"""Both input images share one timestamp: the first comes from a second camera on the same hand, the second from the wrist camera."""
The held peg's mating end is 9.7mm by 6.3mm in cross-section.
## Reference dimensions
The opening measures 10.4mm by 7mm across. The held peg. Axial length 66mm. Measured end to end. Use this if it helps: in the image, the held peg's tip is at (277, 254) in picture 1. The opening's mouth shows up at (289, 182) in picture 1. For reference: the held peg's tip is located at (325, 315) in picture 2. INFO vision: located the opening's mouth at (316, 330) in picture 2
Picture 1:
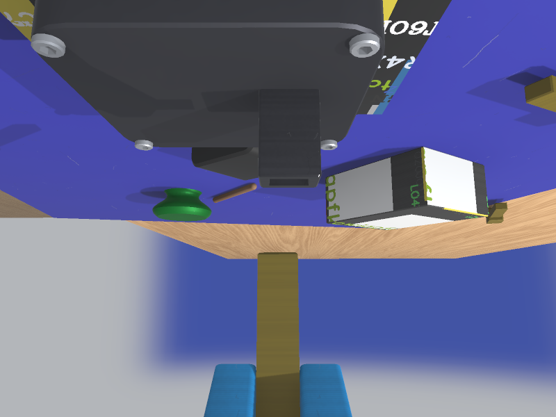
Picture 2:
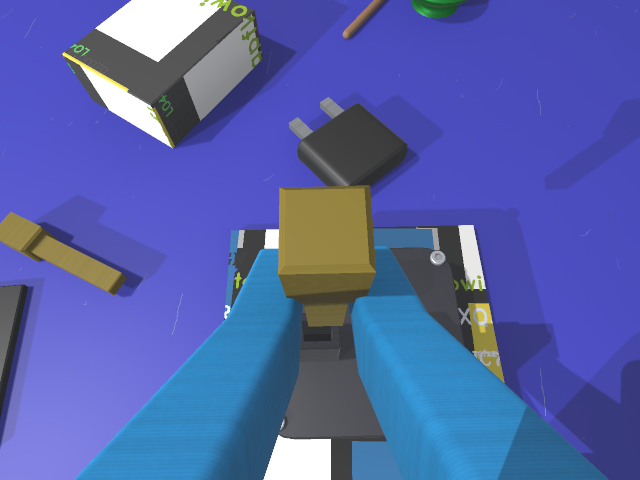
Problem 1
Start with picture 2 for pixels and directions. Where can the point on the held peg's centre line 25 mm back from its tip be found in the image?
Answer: (325, 294)
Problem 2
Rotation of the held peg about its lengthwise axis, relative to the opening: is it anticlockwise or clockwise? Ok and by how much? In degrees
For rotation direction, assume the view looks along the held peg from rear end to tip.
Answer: 0°
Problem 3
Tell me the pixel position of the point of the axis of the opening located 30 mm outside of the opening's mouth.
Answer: (314, 303)
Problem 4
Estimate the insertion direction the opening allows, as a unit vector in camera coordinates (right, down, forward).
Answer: [0.01, 0.43, 0.90]
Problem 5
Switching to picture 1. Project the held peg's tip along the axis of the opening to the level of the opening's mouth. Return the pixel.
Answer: (277, 182)
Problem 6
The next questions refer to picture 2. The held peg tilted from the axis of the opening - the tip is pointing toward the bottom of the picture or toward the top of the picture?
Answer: up
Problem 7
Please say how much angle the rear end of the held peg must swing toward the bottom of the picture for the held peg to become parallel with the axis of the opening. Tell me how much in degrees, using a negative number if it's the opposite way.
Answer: -4
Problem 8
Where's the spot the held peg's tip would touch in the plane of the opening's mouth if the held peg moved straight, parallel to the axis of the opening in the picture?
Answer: (325, 330)
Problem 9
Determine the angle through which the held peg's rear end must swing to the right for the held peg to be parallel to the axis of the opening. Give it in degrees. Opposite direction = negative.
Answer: 0
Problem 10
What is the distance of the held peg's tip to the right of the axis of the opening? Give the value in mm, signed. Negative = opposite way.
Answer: 3.0
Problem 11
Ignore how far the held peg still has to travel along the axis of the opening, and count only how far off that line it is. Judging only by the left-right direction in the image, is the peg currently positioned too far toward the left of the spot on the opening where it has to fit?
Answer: No
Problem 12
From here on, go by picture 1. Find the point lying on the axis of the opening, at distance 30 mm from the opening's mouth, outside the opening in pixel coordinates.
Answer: (289, 301)
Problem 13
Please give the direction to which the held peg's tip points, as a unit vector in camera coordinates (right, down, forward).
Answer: [0.00, -0.97, 0.26]
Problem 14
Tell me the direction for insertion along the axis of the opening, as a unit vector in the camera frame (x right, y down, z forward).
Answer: [0.00, -0.98, 0.18]
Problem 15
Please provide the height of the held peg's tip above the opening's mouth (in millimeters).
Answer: 18.4
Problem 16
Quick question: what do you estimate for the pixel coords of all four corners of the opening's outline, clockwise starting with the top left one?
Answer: (268, 178), (310, 178), (308, 185), (269, 185)
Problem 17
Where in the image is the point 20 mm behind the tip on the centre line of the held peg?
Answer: (277, 337)
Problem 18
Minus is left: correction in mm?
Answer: 3.0 mm
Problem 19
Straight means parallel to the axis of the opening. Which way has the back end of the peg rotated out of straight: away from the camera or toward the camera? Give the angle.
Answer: Toward the camera, 4°
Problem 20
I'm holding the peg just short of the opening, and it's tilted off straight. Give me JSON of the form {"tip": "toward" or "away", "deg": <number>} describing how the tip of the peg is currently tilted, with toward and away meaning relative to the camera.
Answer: {"tip": "away", "deg": 4}
